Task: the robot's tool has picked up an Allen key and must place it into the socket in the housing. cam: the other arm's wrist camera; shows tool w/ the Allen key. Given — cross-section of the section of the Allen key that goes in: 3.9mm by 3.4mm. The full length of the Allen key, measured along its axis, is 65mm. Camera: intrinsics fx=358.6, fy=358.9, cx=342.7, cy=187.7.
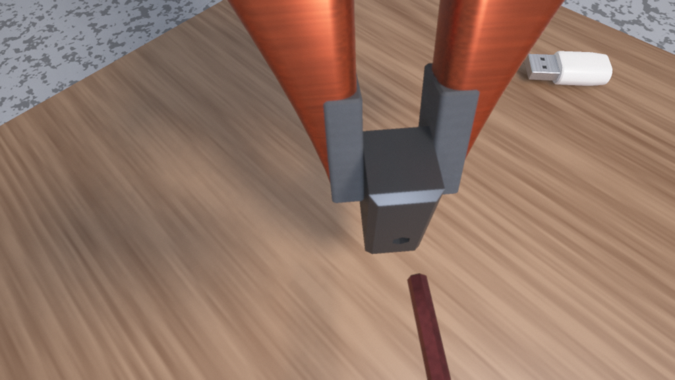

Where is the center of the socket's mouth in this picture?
(401, 240)
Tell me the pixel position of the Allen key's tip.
(416, 276)
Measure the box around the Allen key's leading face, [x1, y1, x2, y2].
[407, 272, 425, 280]
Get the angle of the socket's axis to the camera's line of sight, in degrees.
70°
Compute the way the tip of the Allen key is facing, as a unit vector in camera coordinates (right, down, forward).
[-0.09, -0.80, 0.59]
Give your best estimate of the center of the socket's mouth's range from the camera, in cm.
8.4 cm
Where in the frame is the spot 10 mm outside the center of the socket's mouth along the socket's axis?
(408, 284)
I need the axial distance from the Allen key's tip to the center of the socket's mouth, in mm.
10 mm
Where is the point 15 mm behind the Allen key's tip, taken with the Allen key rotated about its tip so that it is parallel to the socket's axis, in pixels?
(431, 360)
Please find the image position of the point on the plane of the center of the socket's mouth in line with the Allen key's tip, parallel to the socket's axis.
(408, 228)
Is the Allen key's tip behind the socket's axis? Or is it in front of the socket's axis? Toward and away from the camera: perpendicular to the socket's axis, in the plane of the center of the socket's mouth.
in front
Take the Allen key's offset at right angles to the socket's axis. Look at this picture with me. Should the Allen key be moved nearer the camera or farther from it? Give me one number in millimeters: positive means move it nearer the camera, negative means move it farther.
-7 mm
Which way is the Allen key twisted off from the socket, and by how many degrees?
Clockwise, 12°
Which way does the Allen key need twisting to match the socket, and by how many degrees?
Counterclockwise, 12°
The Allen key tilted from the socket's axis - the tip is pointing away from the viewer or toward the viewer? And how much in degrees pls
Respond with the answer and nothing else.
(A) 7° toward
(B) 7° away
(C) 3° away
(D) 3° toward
B
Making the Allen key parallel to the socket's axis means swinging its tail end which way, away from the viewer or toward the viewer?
away
